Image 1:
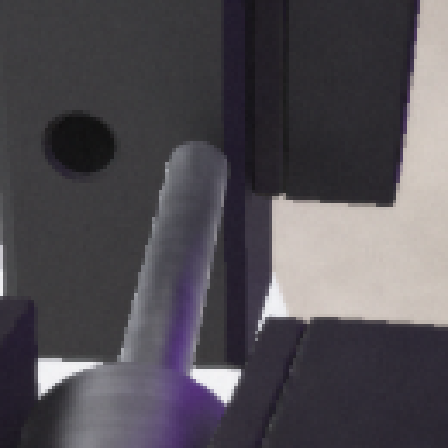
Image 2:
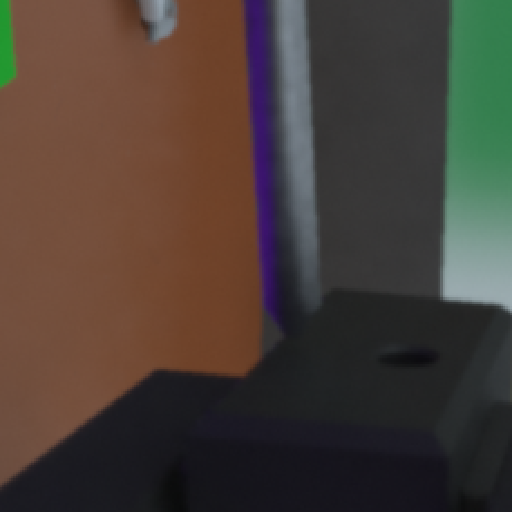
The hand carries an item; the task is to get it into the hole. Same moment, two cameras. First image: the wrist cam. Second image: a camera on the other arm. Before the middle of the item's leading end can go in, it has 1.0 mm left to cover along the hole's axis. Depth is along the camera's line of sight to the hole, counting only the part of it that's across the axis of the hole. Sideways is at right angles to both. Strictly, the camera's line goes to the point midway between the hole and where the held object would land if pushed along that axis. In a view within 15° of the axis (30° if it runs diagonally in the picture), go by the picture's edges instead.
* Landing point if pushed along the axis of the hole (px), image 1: (204, 148)
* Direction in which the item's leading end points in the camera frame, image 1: [-0.13, -0.52, 0.84]

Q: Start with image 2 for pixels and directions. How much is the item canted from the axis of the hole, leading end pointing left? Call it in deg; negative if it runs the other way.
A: -2.0
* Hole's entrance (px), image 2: (405, 355)
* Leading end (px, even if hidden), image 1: (202, 153)
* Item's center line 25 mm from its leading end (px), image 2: (274, 13)

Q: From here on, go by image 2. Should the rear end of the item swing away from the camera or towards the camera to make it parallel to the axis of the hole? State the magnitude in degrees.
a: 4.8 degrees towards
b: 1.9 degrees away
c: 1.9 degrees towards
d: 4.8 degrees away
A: a

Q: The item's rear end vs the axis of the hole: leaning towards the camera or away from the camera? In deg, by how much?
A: Away, 4.8 degrees
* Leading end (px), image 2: (293, 336)
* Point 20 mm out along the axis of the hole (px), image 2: (408, 109)
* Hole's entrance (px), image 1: (81, 146)
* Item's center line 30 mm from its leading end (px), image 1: (156, 362)
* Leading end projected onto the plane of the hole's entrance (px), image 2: (293, 347)

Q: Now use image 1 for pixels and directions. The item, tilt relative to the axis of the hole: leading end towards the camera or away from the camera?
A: Towards

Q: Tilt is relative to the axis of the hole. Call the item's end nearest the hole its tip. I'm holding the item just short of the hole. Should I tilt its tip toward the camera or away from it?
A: Away from the camera.
